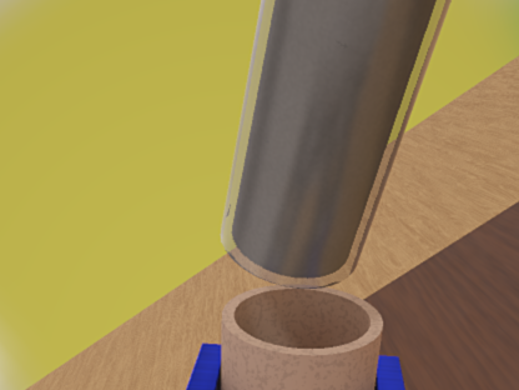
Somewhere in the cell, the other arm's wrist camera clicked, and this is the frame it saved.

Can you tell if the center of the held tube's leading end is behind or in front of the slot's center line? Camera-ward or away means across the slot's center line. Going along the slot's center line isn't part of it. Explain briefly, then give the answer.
Tip at (289, 246), slot at (302, 316)
Gap along the axis ≈ 17.6 mm
Pushed straight in, it lands at (284, 323)
Its miss has a component of 8.3 px toward the viewer
Scale that way ≈ 2.0 px/mm
Offset = 8.3 / 2.0 = 4.2 mm
Answer: in front
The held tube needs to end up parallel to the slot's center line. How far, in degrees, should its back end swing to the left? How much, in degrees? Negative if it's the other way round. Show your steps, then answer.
Tip at (289, 246)
30 mm back along its center line: (325, 108)
If it were straight, that would be at (298, 91)
The difference has a component of 28.3 px to the right
At about 5.58 px/mm, that's 28.3 / 5.58 = 5.1 mm
Its back end leans asin(5.1 / 30) = 10° that way, so its tip points to the left
Answer: +10
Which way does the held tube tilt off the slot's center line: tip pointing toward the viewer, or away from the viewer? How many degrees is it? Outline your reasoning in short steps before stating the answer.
If it were straight, the held tube would be seen about 70° from end-on
It's seen about 55° from end-on
Its back end leans 70 - 55 = 15° toward the viewer, so its tip points away from the viewer
Answer: 15 deg away
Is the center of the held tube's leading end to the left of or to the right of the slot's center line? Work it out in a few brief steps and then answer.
Tip at (289, 246), slot at (302, 316)
Gap along the axis ≈ 17.6 mm
Pushed straight in, it lands at (284, 323)
Its miss has a component of 17.1 px to the left
Scale that way ≈ 4.55 px/mm
Offset = 17.1 / 4.55 = 3.8 mm
Answer: left
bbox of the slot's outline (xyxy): [233, 288, 370, 349]
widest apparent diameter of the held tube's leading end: 126 px
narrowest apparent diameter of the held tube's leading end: 74 px
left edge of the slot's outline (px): (234, 312)
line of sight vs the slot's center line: 64 deg
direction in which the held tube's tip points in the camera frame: [-0.17, 0.68, 0.72]
